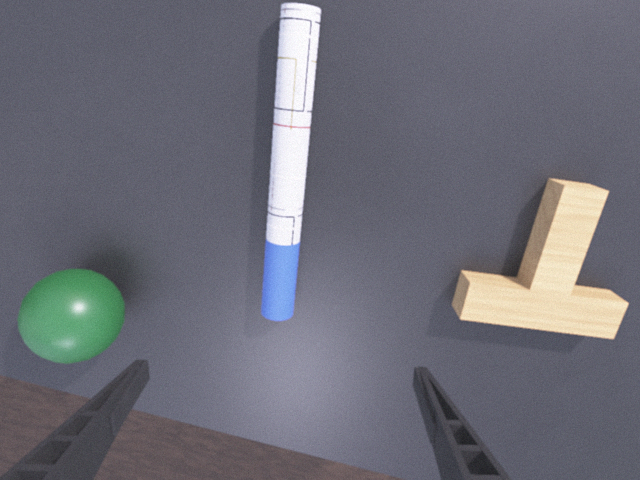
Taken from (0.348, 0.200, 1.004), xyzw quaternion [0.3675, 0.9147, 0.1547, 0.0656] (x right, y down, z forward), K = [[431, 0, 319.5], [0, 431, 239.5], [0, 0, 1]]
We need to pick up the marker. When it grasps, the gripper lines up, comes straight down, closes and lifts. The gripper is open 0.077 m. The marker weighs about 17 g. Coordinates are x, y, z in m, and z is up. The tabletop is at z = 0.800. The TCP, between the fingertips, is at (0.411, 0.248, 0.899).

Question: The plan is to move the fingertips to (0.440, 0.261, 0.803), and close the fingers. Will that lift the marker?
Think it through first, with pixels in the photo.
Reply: Open fingertips: (203, 303) and (350, 307)
Their height above the table: 0.003 m
Way in: clear.
The fingers overlap it by 0.014 m from their tips.
Width at the pads: 0.015 m
Once gripped, the pads press on it head-on.
Weight: about 17 g
Center of mass: (287, 178), 0.069 m horizontally from the middle of where it's gripped
The pads can hold that.
Answer: Yes
